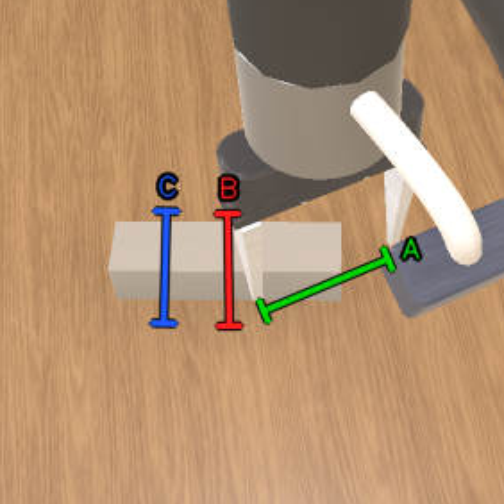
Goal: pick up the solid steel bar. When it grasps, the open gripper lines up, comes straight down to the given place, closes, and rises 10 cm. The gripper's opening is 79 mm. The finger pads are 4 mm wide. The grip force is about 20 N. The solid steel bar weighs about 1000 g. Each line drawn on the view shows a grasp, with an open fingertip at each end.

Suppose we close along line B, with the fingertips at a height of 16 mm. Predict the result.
It's held firmly, and lifts cleanly.
